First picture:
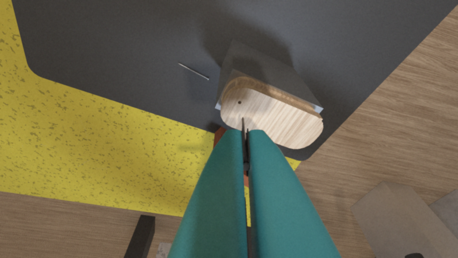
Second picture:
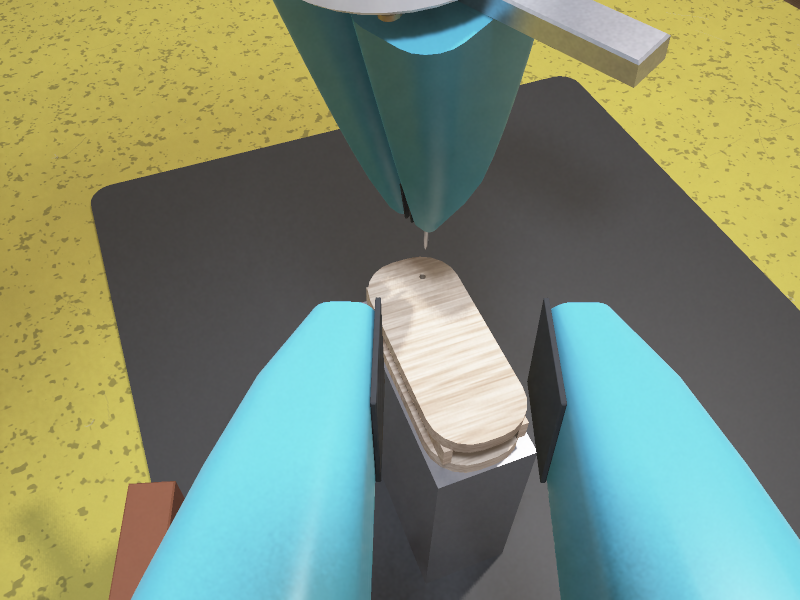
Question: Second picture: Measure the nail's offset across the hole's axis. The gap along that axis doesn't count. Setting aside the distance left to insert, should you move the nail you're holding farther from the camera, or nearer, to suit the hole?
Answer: Farther
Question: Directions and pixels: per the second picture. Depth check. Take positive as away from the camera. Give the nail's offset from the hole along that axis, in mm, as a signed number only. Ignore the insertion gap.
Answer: -1.6
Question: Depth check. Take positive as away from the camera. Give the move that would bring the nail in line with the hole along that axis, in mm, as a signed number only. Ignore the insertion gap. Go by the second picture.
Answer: +1.6
